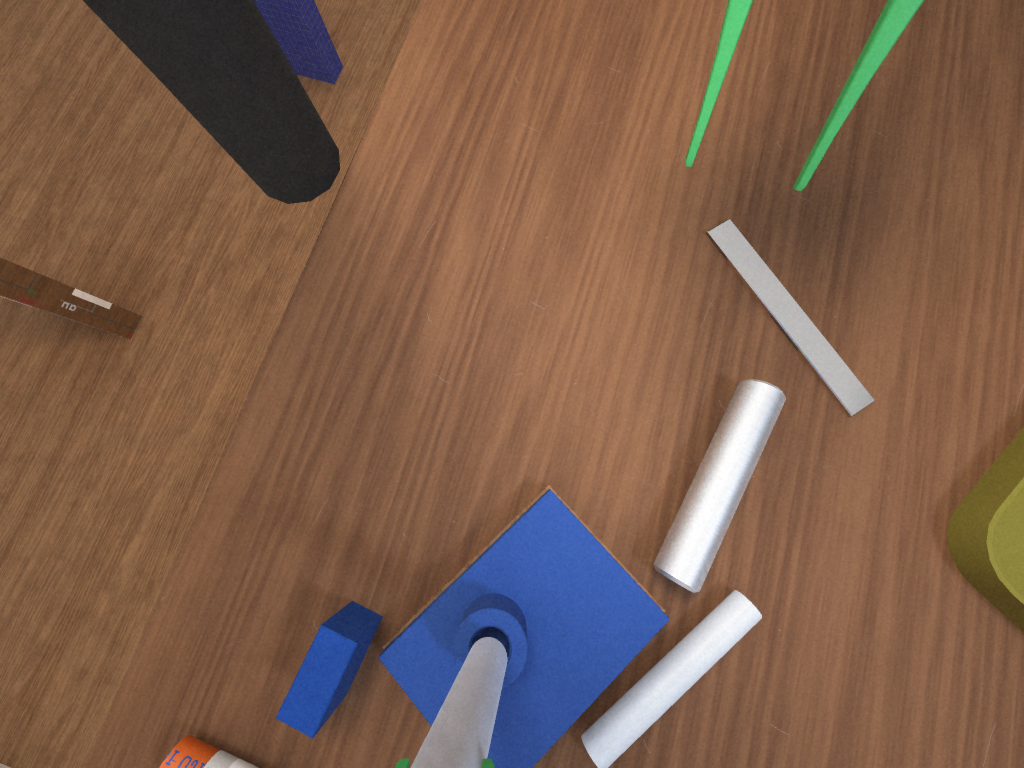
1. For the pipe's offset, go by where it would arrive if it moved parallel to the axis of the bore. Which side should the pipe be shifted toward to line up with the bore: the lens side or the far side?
the lens side

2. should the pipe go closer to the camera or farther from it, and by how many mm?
closer to the camera, 1 mm

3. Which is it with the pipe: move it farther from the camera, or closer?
Move it closer to the camera, 1 mm.

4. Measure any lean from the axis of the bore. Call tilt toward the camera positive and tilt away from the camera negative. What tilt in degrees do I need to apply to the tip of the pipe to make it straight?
+5°

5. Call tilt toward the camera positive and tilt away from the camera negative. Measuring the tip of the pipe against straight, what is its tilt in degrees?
-5°

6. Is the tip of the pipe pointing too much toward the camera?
No

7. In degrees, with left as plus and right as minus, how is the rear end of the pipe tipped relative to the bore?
+3°

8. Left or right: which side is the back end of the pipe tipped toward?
Left

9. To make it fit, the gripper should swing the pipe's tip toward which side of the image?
Left
